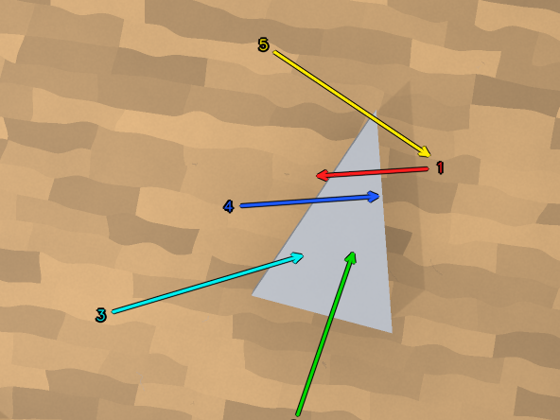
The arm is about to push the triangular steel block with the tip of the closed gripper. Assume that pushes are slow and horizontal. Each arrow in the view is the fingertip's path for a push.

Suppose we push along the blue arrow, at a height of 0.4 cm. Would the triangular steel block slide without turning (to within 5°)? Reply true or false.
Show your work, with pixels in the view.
The push goes from [241, 205] to [377, 196].
In the view, it goes mostly right.
The center of mass is at [337, 245].
The push's line passes above the center of mass.
Pushing right, above the center of mass, turns it clockwise.
Answer: false
